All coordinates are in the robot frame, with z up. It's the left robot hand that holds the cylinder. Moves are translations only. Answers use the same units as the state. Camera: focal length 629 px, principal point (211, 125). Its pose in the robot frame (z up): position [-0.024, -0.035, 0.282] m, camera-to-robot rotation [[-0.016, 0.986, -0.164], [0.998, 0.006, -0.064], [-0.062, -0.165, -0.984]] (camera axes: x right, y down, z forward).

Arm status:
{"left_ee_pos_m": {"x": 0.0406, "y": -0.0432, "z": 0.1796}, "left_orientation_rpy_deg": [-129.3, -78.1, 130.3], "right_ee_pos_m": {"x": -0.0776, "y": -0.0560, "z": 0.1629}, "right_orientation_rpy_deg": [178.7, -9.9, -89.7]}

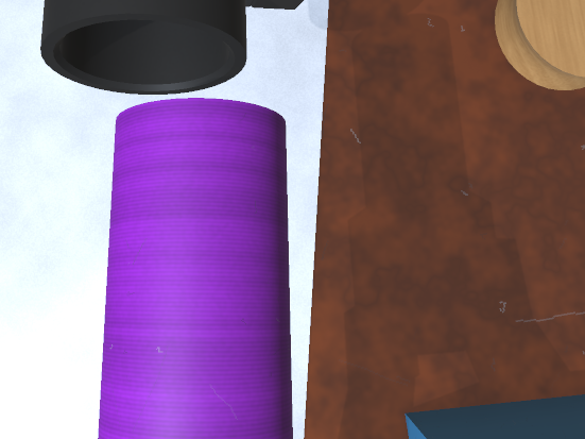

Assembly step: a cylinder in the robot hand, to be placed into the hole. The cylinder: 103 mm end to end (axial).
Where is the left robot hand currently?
{"x": 0.0406, "y": -0.0432, "z": 0.1796}

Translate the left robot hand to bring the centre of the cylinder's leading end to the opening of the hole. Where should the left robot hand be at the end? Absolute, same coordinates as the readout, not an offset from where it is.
{"x": 0.0286, "y": -0.0537, "z": 0.1799}
